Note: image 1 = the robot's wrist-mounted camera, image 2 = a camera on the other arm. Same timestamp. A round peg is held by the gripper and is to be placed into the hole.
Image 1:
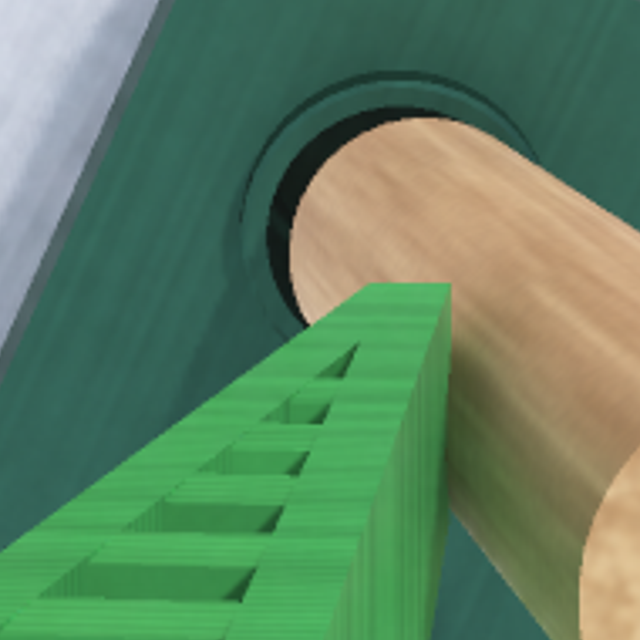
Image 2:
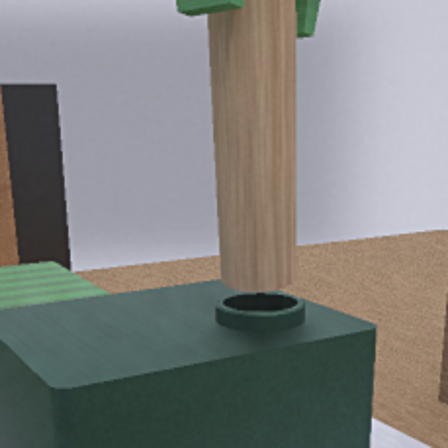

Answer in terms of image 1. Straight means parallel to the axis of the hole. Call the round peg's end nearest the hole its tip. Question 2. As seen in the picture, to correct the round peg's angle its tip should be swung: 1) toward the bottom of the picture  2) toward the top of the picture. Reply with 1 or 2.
2

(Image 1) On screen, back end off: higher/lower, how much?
Higher, 3°

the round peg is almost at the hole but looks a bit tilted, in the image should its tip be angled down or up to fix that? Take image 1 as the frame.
its tip should be angled up.

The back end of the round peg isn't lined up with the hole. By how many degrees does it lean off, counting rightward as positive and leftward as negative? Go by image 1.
+8°

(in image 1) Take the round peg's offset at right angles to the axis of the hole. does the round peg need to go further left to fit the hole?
yes

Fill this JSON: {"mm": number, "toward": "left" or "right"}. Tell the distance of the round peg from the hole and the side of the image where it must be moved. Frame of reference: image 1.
{"mm": 1, "toward": "left"}
